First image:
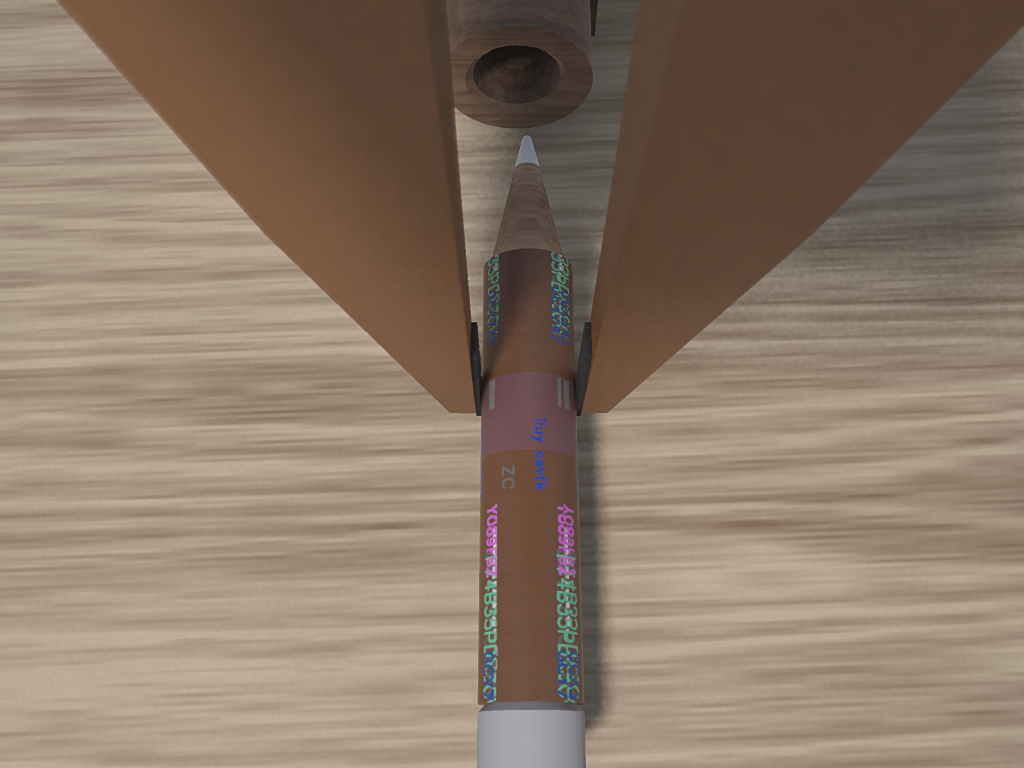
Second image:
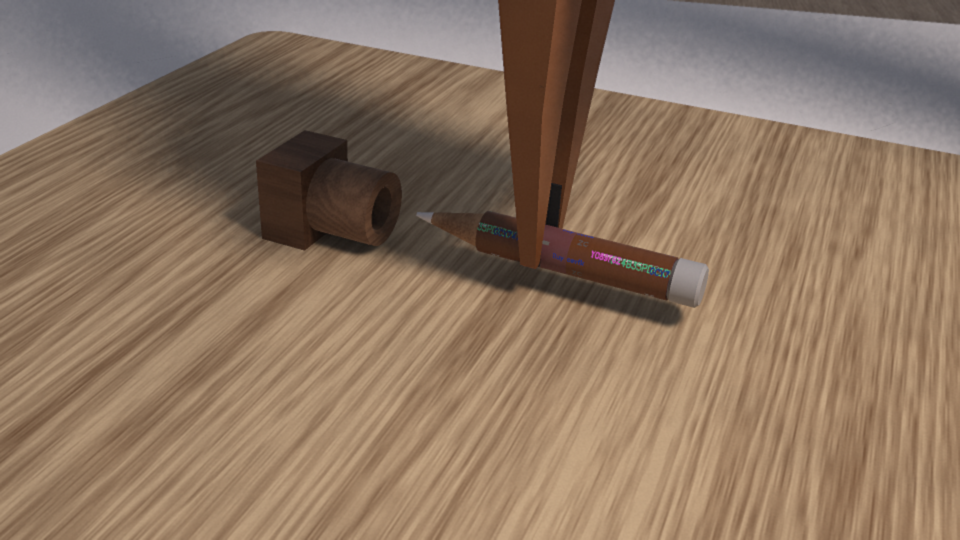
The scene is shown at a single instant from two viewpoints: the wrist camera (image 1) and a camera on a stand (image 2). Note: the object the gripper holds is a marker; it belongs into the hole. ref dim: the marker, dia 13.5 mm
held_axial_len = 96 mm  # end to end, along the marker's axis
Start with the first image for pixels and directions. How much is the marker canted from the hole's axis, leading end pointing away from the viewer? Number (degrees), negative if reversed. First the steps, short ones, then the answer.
Leading end at (526, 138)
50 mm back along its center line: (529, 433)
If it were straight, that would be at (529, 433)
The difference has a component of 0.0 px away from the viewer
At about 2.29 px/mm, that's 0.0 / 2.29 = 0.0 mm
Its tail end leans asin(0.0 / 50) = 0° that way
So: 0

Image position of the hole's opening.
(516, 81)

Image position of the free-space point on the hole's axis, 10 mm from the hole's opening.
(516, 131)

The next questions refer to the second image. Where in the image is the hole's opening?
(384, 209)

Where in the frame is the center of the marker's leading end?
(417, 214)

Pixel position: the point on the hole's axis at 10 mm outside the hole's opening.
(410, 216)

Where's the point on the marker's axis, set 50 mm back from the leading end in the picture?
(559, 250)

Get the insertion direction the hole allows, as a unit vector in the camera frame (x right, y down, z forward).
[-0.92, -0.24, 0.32]

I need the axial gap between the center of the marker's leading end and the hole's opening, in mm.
11.6 mm

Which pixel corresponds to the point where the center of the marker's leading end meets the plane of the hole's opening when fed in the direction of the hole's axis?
(386, 206)

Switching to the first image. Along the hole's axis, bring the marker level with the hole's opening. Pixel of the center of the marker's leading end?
(526, 79)
